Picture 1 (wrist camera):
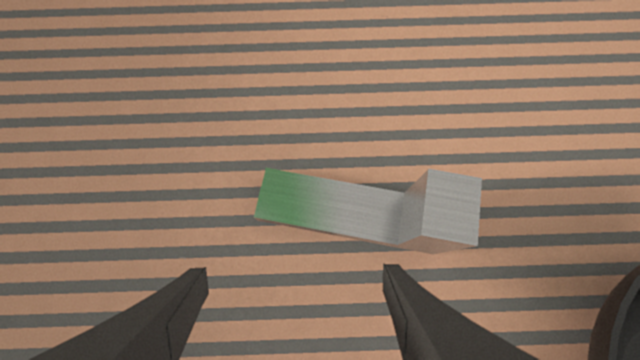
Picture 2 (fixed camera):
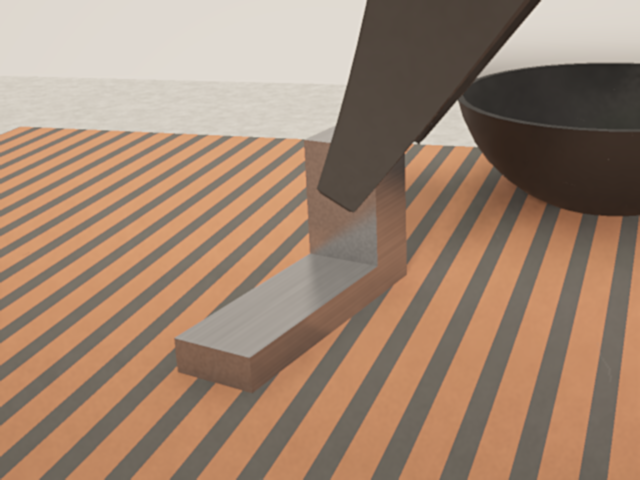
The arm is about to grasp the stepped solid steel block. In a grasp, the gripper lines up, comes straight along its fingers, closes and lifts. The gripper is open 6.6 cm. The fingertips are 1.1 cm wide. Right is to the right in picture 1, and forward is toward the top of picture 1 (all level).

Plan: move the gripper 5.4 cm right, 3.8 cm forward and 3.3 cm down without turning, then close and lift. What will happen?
It's held firmly, and lifts cleanly.

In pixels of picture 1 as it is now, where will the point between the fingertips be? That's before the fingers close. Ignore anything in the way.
[409, 199]

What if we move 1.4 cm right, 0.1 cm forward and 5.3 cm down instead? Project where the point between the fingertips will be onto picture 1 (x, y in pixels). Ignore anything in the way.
[329, 276]

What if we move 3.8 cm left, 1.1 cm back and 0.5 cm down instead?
[195, 307]

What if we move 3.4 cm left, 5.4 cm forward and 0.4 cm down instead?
[219, 149]

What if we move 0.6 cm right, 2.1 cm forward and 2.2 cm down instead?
[313, 230]

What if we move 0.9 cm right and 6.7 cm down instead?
[320, 277]

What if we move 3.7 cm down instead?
[301, 278]
